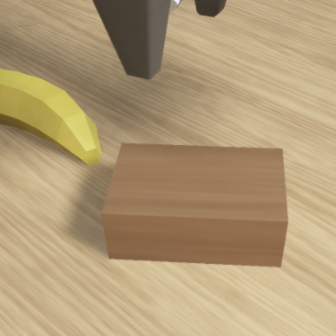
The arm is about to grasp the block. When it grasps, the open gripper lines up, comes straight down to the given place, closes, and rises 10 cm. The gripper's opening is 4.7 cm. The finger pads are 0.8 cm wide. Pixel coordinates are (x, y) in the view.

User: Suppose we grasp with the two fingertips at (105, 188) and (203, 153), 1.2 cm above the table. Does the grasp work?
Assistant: No.
